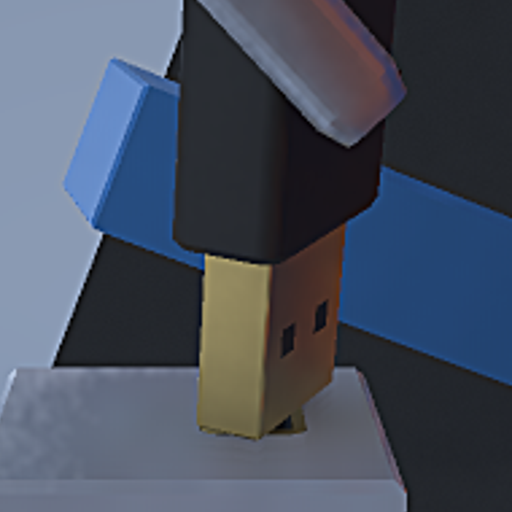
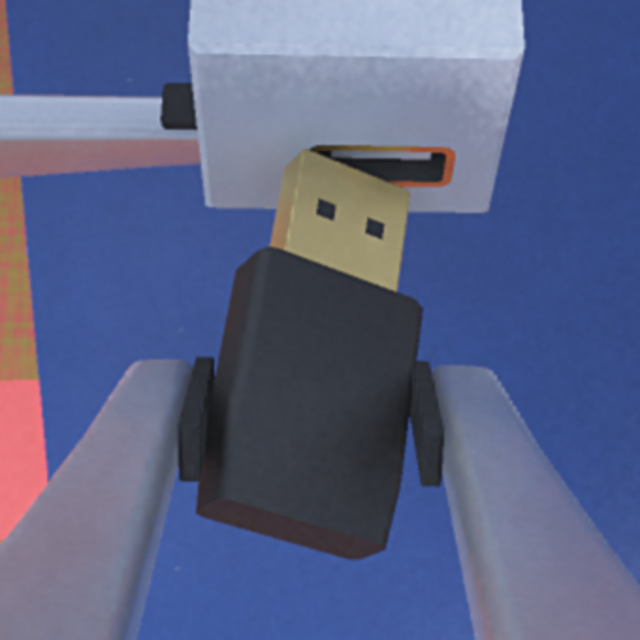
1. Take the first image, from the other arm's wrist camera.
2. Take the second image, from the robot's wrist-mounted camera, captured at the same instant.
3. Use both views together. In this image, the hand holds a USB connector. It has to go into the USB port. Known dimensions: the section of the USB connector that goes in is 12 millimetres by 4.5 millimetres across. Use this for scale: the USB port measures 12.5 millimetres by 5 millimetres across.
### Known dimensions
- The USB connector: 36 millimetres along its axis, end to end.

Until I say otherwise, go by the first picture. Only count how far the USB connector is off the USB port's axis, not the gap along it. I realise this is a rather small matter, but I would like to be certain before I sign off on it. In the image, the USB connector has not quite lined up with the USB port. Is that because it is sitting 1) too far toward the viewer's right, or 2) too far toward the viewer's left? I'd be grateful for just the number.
1
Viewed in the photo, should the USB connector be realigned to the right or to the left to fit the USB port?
Left
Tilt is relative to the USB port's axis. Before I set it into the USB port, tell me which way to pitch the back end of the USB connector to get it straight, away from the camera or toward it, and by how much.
Away from the camera by 7.2°
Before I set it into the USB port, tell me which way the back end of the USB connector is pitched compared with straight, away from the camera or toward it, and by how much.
Toward the camera by 7.2°
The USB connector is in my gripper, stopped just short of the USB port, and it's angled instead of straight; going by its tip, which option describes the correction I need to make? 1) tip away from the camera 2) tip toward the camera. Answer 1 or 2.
2
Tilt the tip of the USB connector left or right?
Right
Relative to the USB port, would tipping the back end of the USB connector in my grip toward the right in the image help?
No
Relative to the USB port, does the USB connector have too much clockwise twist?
Yes.
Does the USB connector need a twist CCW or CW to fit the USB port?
It needs a 26.1° twist CCW.
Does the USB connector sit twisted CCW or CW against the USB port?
It sits twisted 26.1° CW.
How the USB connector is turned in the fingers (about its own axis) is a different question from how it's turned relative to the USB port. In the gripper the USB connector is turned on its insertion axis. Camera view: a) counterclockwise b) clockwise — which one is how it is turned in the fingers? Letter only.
b
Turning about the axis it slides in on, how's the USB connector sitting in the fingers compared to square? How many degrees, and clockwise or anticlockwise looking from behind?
25.9 degrees clockwise
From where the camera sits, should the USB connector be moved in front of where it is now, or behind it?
behind
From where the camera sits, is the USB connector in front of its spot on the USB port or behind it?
in front
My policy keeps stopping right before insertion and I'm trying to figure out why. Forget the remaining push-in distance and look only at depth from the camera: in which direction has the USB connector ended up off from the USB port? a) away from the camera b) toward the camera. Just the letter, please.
b
